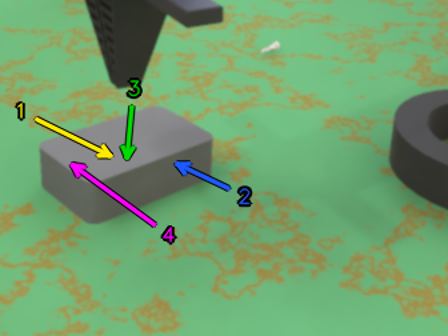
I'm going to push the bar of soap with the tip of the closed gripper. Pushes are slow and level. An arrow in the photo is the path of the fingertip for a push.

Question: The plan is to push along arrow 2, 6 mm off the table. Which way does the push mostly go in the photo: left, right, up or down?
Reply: left

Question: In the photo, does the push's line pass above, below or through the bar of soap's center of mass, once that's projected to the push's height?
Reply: Above it

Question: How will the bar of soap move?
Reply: It slides, and turns counterclockwise by about 25° (seen from above).
